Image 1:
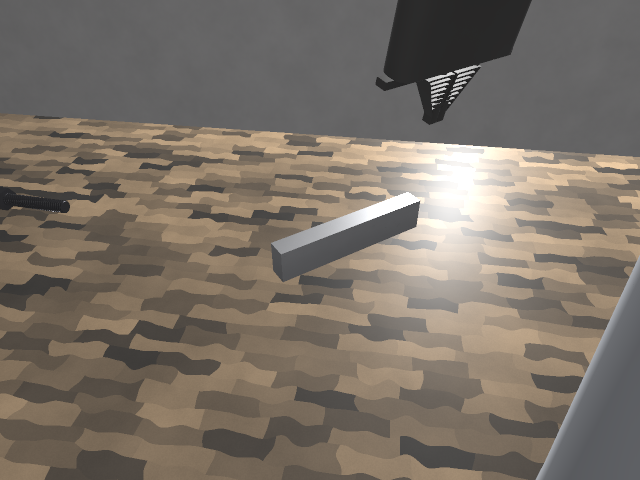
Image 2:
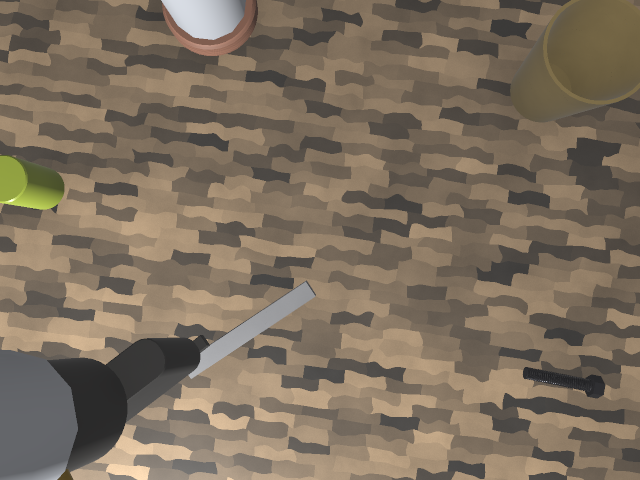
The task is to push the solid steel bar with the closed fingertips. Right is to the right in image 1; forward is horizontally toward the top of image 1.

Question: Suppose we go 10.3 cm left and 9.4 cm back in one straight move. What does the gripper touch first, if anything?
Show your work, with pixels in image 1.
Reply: Path of the gripper's tip: (432, 120) to (296, 181)
Height above the table: 9.9 cm to 9.9 cm
Nothing is in the way.
Answer: Nothing
